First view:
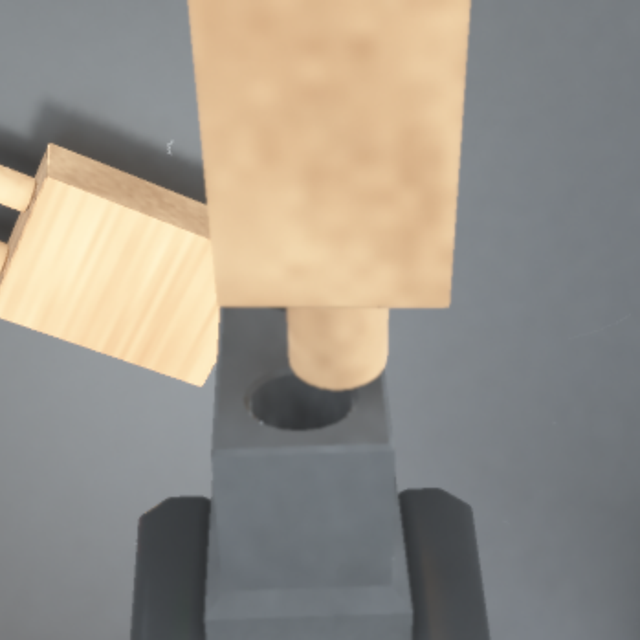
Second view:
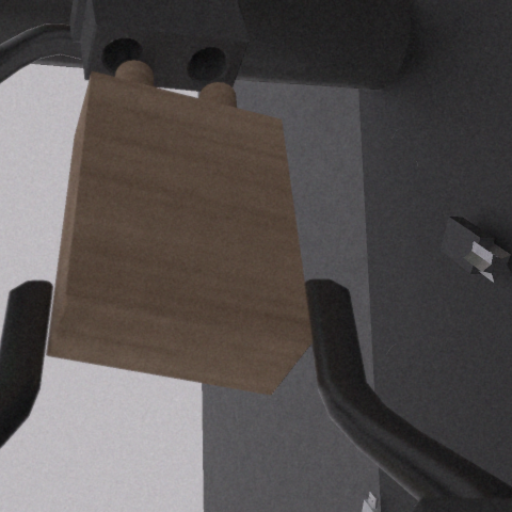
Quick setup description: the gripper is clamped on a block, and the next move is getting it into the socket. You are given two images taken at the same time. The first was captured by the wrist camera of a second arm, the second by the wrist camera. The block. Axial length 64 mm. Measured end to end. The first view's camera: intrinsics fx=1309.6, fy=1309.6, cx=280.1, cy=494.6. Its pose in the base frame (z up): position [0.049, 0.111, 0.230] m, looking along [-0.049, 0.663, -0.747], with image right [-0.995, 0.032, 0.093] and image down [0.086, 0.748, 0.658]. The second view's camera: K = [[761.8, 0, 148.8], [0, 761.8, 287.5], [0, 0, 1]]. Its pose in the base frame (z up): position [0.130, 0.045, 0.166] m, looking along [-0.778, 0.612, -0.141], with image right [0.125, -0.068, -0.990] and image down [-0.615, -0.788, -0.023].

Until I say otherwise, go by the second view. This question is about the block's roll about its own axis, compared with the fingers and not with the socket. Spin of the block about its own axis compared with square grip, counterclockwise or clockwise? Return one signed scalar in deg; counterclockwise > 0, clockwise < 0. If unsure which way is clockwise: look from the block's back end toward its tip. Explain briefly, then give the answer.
Across its tip, its midline runs from [116, 70] to [234, 100]
Square in the fingers, that would run from [114, 86] to [238, 84]
So it's rolled about 18° clockwise
Answer: -18
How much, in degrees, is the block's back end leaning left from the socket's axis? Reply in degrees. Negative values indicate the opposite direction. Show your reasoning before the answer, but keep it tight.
Tip at [176, 85]
50 mm back along its center line: [176, 278]
If it were straight, that would be at [221, 283]
The difference has a component of 41.7 px left
At about 6.35 px/mm, that's 41.7 / 6.35 = 6.6 mm
Its back end leans asin(6.6 / 50) = 8° that way, so its tip points right
Answer: 8
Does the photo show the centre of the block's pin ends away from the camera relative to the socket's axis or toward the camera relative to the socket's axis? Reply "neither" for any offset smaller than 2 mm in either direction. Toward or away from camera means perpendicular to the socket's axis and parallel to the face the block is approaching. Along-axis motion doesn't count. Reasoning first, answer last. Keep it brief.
The second view: tip at [176, 85], socket at [166, 61]
The first view: tip at [340, 292], socket at [298, 337]
Let g be the gap along the axis, d the offset away from the second view's camera, and s the offset to the right in the second view
s ≈ 0.8 mm
In the second view it looks 5.0 mm out along the axis: 0.6 g + 0.8 d = 5.0
In the first view it looks 3.5 mm out along the axis: 0.85 g + 0.21 d + 0.48 s = 3.5
Solving: g = 2.6 mm, d = 4.3 mm
Answer: Away
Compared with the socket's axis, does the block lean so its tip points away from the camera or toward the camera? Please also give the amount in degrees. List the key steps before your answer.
If it were straight, the block would be seen about 39° from end-on
It's seen about 36° from end-on
Its back end leans 39 - 36 = 3° toward the camera, so its tip points away from the camera
Answer: Away, 3 degrees
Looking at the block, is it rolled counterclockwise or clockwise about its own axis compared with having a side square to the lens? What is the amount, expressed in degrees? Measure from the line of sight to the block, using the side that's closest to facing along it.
Clockwise, 18 degrees
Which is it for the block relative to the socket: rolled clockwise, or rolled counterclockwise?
Clockwise
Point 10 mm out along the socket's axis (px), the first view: [295, 225]
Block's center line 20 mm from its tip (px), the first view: [339, 66]
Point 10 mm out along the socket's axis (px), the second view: [173, 93]
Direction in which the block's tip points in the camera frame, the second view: [0.02, -0.77, 0.64]
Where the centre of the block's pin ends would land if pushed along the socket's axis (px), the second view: [174, 77]
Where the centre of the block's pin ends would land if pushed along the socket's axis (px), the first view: [341, 320]
